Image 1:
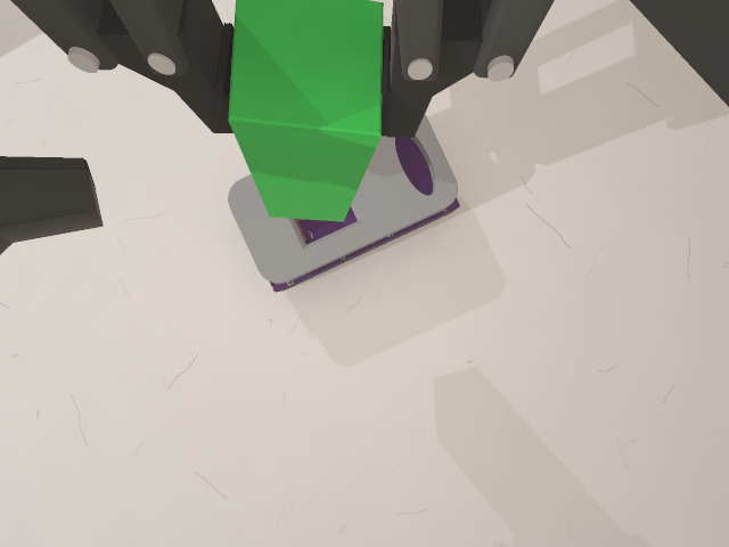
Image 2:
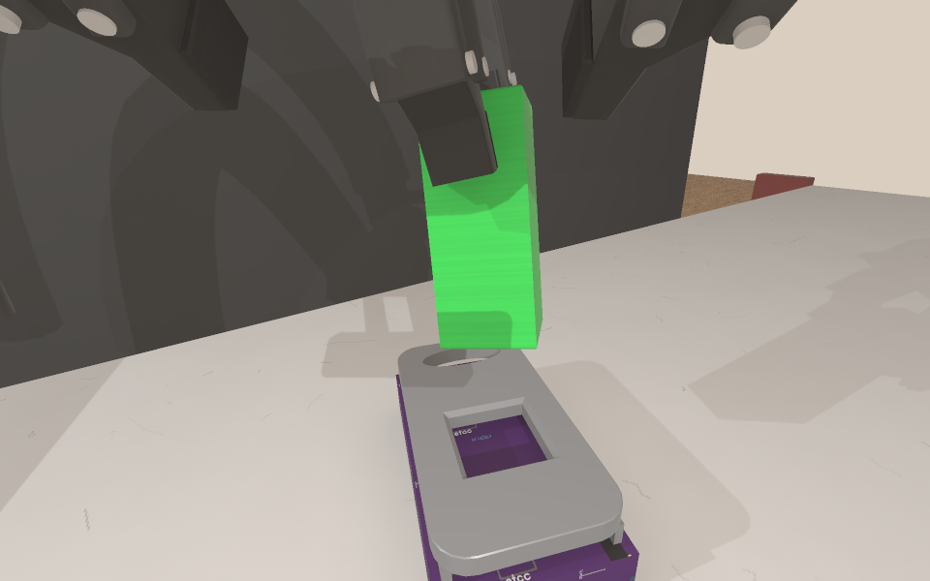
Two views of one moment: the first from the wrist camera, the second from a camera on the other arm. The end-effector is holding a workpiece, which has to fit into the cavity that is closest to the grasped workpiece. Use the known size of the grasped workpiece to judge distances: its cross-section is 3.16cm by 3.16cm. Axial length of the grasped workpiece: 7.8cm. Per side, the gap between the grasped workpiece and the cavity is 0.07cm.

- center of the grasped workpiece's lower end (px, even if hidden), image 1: (308, 184)
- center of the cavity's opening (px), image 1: (319, 206)
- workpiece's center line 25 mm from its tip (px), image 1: (308, 160)
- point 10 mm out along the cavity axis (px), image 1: (316, 202)
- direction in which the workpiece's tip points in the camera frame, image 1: [-0.17, 0.09, 0.98]
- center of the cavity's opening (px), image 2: (497, 433)
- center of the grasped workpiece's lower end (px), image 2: (495, 334)
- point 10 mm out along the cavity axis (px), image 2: (497, 412)
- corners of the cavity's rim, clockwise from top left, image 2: (448, 414), (522, 400), (554, 454), (466, 473)
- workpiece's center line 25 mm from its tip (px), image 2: (490, 265)
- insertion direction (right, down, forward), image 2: [0.04, 0.92, 0.39]
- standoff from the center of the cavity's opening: 43.5 mm
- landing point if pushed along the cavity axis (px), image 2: (496, 430)
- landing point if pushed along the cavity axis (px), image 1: (321, 205)
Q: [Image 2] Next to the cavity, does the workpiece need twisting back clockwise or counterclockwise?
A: counterclockwise
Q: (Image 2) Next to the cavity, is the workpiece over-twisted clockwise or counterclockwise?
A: clockwise
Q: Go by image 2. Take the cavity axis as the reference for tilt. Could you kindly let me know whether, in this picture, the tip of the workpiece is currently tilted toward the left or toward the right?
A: The tip is tilted toward the right.
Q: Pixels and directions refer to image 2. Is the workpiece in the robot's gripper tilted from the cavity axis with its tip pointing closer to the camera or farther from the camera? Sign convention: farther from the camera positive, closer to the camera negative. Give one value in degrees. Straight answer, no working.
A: -11
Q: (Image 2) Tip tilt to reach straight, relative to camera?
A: 11° away from the camera.
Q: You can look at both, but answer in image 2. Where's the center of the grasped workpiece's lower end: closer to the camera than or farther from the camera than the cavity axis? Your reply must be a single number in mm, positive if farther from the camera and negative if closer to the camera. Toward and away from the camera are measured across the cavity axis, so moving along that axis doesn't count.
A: 1.6
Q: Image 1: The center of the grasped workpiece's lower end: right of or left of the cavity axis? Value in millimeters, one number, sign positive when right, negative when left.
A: 1.5
